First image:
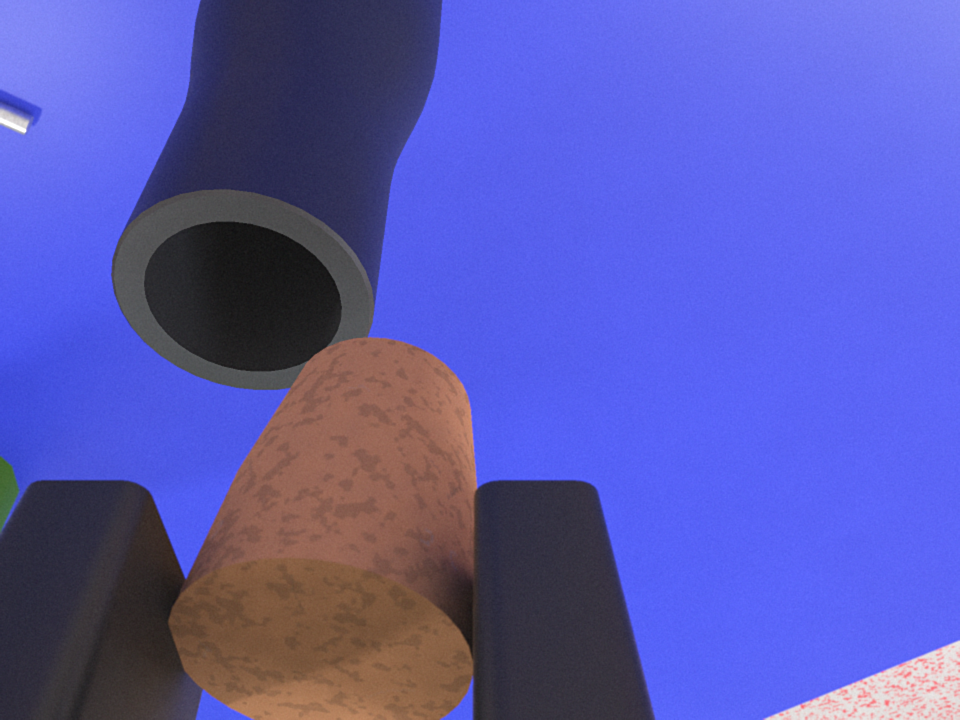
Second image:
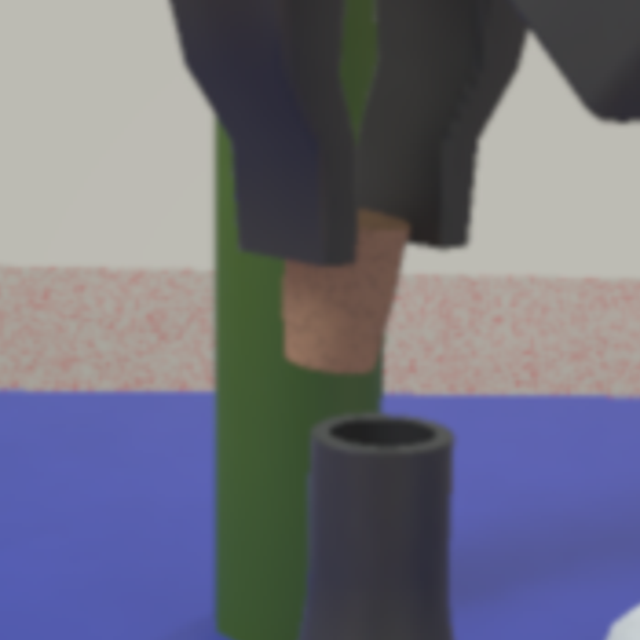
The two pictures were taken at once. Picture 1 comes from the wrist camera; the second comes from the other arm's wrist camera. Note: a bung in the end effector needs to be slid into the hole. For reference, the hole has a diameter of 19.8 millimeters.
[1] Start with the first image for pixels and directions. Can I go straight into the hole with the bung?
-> Not yet. Tilt the bung's back end 6° right and 4° away from the camera, pivoting on its leading end. Move the bung 15 mm left and 5 mm away from the camera. Then push it straight in.
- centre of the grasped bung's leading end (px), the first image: (382, 408)
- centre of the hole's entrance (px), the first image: (244, 302)
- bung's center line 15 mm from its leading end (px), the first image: (350, 539)
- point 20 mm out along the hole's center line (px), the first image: (200, 451)
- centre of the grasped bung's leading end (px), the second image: (329, 360)
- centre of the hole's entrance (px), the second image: (383, 432)
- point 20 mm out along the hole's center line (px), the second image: (386, 324)
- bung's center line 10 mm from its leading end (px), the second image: (337, 304)
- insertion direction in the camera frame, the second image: [-0.05, 0.96, 0.28]
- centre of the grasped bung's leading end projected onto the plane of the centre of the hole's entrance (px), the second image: (328, 449)
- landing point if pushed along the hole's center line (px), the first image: (395, 292)
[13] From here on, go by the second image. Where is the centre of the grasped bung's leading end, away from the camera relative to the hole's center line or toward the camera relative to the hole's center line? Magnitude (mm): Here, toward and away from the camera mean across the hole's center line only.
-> 12 mm toward
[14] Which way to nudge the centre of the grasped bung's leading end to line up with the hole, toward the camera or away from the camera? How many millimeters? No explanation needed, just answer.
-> 12 mm away
